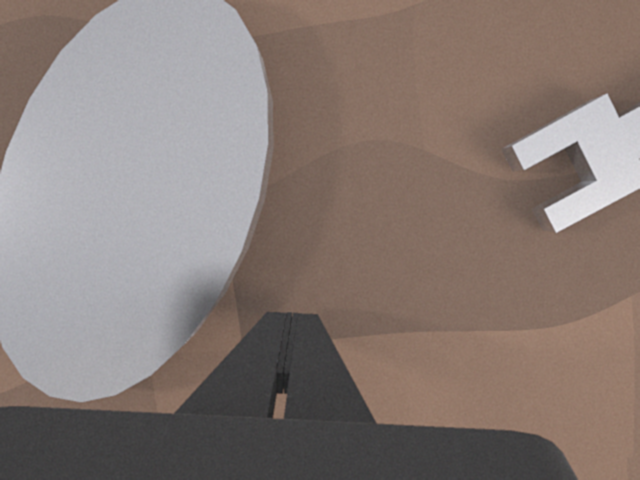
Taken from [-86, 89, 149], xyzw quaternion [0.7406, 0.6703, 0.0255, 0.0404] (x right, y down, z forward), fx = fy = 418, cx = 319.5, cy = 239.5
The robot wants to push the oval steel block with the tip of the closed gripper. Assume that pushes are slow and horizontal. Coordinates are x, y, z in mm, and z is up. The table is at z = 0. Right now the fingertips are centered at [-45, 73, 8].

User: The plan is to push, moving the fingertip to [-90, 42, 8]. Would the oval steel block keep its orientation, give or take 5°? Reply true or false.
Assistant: false

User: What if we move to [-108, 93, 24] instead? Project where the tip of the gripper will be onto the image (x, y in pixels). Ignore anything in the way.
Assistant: [332, 121]

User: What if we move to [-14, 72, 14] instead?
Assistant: [296, 416]

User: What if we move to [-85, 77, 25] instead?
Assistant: [287, 206]

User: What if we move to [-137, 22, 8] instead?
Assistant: [106, 65]
